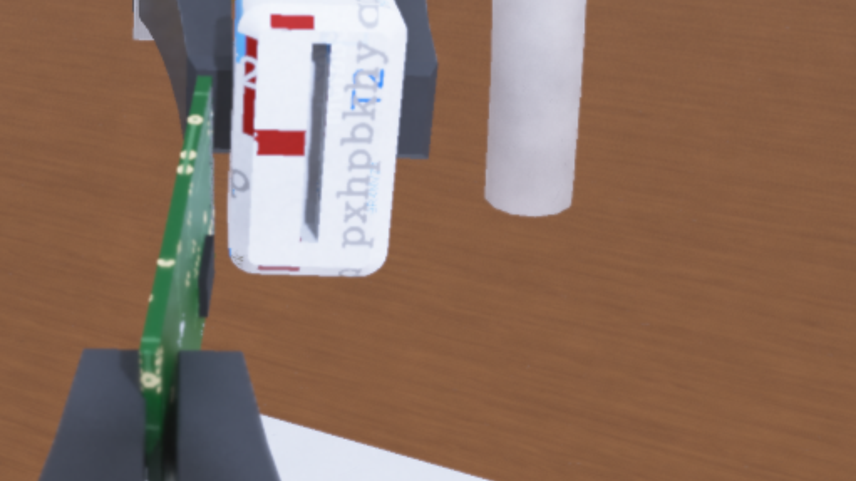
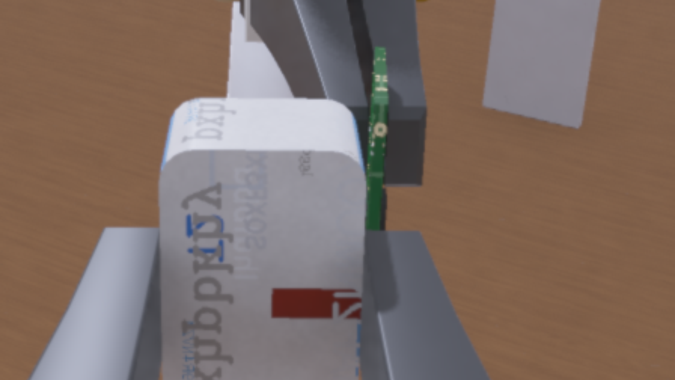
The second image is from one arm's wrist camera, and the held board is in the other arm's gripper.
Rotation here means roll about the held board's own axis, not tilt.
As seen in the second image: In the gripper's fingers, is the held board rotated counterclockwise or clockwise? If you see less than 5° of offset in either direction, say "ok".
ok
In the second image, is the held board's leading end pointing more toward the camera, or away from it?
toward
